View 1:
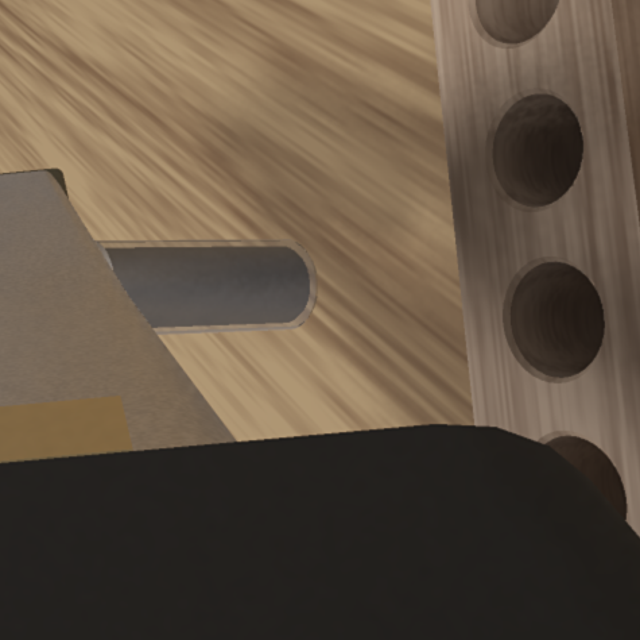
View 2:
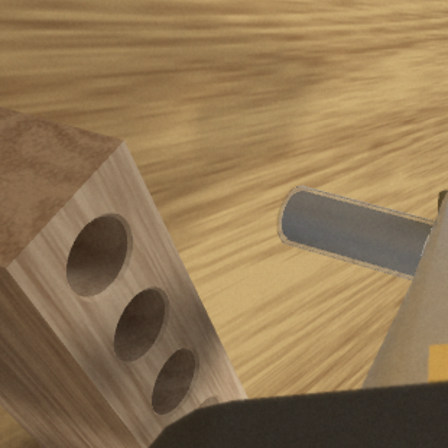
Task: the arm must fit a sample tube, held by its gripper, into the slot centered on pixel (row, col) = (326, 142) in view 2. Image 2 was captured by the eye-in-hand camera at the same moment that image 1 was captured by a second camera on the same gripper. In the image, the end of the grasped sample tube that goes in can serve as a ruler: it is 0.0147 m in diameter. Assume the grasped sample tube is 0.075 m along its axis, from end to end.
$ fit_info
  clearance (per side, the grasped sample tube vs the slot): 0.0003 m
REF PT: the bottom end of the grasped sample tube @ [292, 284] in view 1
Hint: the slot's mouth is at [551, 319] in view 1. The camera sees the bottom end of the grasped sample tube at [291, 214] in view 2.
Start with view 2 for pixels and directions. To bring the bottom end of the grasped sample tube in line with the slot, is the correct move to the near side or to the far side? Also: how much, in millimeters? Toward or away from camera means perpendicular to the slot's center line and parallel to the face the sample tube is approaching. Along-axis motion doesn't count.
29.7 mm to the near side
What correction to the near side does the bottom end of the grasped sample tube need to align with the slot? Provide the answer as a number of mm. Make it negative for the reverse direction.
29.7
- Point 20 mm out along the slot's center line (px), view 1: [432, 323]
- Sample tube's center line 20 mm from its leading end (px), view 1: [187, 286]
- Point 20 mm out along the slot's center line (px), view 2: [226, 355]
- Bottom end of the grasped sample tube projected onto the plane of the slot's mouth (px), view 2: [260, 205]
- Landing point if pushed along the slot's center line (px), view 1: [335, 283]
